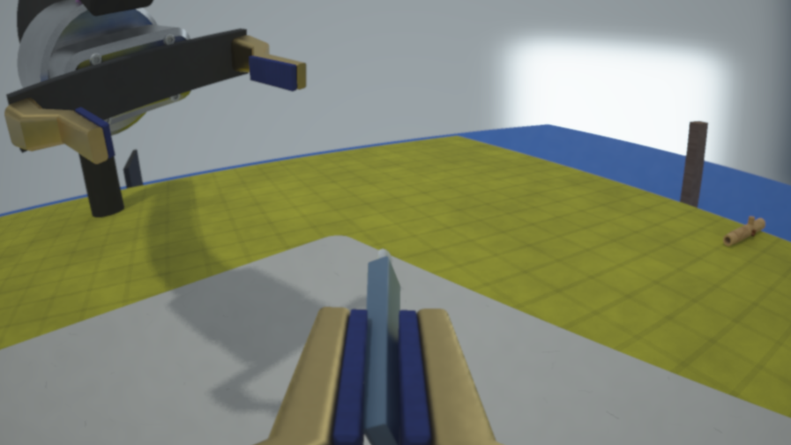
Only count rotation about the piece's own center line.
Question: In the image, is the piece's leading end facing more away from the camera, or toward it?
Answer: Away
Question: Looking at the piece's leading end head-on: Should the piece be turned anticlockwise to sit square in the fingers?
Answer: Yes
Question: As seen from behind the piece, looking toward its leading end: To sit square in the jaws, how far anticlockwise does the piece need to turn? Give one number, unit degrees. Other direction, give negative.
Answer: -22
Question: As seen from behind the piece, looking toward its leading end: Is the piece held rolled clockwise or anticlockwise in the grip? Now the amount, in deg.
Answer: 22° anticlockwise
